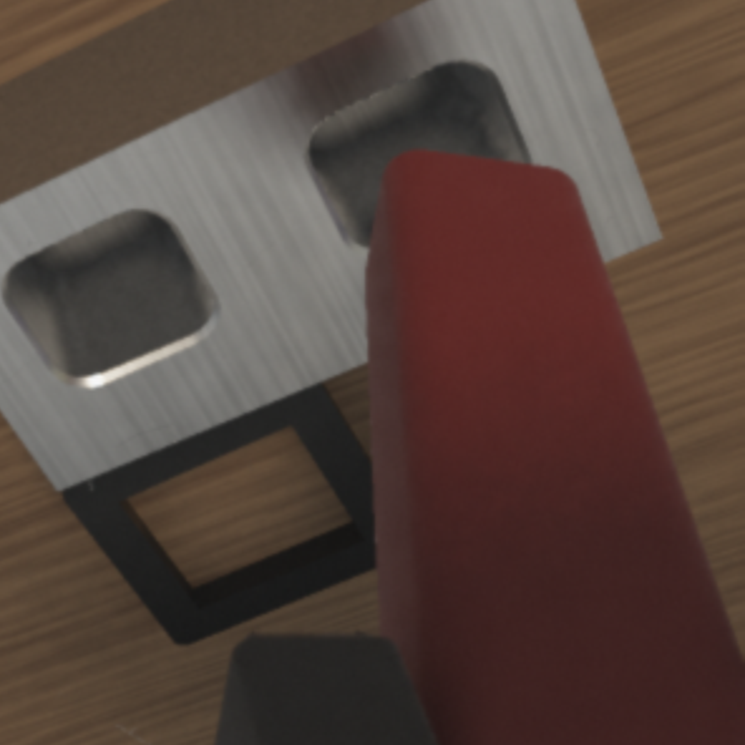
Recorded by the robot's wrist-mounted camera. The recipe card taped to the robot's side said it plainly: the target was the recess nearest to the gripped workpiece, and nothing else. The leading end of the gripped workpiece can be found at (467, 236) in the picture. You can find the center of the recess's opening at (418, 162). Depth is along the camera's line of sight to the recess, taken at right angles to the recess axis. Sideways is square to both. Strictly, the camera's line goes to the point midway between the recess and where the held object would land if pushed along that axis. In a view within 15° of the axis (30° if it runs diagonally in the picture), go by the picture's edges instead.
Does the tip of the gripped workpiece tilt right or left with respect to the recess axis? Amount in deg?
right, 10°
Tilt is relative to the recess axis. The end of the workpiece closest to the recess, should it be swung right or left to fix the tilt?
It should be swung left.
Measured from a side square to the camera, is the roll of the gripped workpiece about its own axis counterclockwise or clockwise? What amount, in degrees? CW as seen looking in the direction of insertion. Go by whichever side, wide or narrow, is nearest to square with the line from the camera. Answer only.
clockwise, 18°
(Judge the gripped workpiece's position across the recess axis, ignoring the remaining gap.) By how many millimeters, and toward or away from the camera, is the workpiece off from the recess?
1 mm toward the camera.
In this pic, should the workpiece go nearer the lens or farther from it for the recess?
Farther
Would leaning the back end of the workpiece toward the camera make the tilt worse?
Yes
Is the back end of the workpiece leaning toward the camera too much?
Yes
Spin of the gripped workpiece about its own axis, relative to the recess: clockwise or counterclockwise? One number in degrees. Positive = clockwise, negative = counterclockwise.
30
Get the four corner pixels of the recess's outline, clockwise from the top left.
(297, 135), (479, 51), (537, 189), (363, 265)
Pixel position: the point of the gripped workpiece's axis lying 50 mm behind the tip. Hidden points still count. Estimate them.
(521, 531)
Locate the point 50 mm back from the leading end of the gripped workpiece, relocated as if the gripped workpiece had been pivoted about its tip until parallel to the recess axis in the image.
(714, 614)
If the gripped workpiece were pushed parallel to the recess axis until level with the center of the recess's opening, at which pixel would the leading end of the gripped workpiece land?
(416, 157)
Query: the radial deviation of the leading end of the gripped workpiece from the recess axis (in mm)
1 mm
